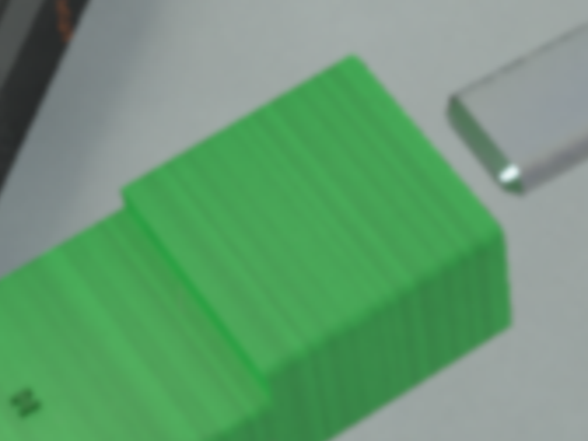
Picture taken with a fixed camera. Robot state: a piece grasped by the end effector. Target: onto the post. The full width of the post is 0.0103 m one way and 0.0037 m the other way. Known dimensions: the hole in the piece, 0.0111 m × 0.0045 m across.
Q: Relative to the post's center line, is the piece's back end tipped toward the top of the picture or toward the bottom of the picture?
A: down

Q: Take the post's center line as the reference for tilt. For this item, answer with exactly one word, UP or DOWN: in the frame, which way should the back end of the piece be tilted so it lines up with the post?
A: UP

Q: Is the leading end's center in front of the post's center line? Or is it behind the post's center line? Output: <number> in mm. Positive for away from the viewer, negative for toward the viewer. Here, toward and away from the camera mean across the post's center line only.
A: 2.3

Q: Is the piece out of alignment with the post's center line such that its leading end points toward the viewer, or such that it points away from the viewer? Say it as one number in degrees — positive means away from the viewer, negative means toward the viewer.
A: -1

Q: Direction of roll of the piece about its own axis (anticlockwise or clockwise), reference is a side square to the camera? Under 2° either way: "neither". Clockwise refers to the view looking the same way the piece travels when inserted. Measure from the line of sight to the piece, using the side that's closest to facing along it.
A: anticlockwise

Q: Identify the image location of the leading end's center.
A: (434, 188)

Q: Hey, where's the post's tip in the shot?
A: (475, 151)

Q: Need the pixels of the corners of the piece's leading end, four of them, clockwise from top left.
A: (352, 46), (507, 230), (516, 330), (367, 149)

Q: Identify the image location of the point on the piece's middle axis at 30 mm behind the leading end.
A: (88, 398)

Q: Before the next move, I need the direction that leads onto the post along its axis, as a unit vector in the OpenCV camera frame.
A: [0.82, -0.44, 0.36]

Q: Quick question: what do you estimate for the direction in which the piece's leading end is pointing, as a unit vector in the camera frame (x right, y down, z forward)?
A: [0.81, -0.48, 0.34]

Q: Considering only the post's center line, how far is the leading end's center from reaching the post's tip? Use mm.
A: 3.5 mm

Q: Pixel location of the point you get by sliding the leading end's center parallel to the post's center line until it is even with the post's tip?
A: (473, 167)
